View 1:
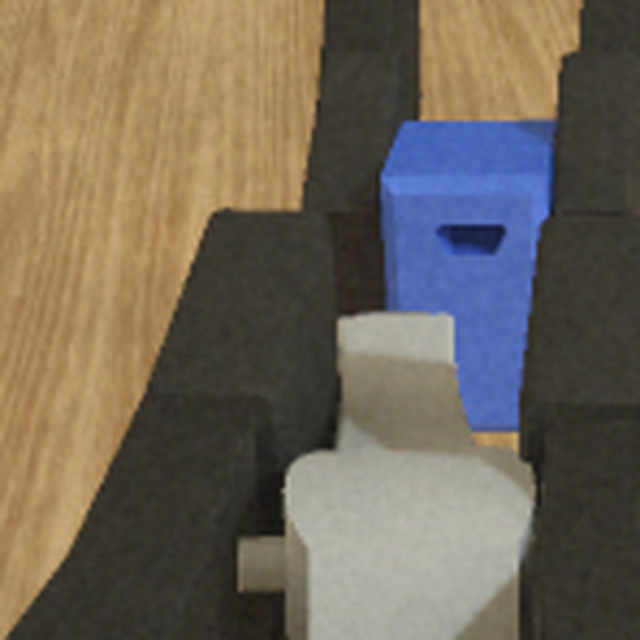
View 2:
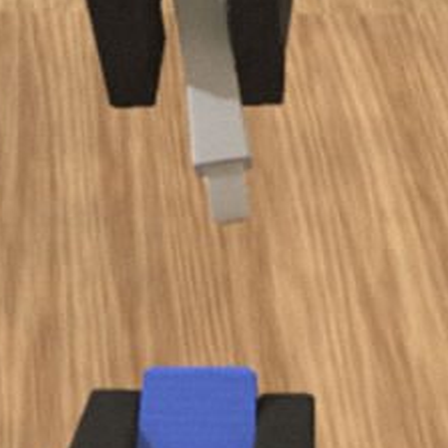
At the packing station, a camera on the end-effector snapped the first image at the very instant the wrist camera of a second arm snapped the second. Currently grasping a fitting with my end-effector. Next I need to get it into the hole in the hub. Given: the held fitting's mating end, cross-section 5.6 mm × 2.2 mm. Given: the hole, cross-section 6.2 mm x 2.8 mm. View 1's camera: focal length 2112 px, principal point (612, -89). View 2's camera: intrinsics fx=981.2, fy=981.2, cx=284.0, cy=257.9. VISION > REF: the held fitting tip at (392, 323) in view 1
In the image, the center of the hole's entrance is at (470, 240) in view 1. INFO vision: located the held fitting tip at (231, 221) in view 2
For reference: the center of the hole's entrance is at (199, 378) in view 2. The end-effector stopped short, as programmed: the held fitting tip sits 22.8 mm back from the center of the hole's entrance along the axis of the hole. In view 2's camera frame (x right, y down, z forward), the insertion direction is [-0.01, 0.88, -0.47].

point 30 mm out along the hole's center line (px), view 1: (429, 395)
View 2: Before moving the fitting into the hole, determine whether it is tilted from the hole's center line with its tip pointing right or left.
right
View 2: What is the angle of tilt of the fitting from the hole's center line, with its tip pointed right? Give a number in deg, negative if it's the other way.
+10
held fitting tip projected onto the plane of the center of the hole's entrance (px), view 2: (225, 371)
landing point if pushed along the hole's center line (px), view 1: (428, 214)
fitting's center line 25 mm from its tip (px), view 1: (399, 414)
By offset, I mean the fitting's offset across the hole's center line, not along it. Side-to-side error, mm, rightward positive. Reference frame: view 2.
3 mm
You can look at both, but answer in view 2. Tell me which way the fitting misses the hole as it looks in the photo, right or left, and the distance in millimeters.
Right, 3 millimeters
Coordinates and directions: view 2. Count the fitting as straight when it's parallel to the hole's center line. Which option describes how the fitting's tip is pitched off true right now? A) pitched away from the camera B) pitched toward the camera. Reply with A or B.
A
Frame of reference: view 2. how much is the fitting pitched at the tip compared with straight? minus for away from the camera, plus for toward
-10°
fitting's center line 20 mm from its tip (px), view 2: (213, 96)
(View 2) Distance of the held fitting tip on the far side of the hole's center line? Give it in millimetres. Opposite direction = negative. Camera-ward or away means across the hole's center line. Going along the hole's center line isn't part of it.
-3
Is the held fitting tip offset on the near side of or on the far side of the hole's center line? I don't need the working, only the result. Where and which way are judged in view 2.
near side
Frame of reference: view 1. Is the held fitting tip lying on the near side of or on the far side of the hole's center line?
near side
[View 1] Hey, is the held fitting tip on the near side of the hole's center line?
yes
